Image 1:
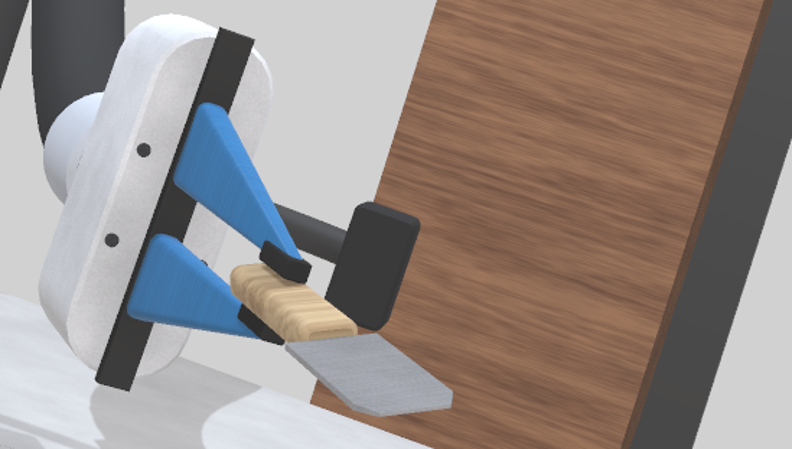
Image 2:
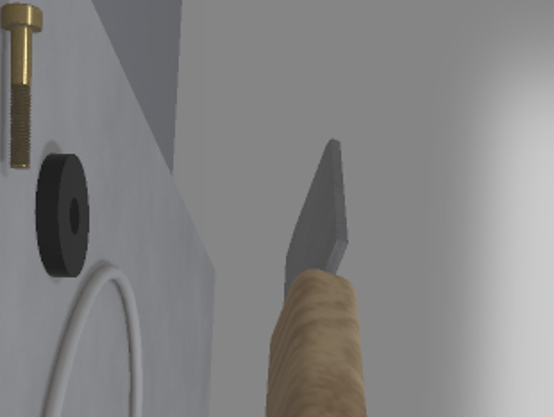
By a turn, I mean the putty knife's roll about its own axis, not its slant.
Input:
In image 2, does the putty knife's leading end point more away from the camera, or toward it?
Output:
away
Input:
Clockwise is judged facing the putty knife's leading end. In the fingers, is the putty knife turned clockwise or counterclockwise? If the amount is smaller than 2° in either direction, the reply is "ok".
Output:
counterclockwise
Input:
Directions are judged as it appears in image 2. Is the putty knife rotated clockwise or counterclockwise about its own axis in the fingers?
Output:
clockwise
